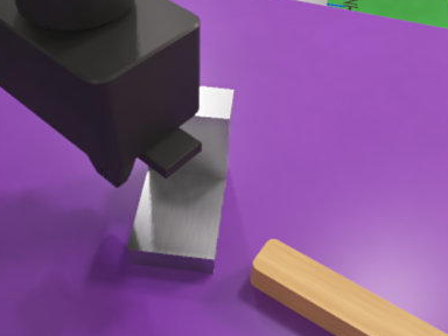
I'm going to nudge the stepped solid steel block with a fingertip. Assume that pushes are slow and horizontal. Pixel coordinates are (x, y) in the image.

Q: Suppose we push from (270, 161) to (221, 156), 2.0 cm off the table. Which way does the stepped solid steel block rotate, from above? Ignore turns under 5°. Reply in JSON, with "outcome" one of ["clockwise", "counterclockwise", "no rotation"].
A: {"outcome": "counterclockwise"}
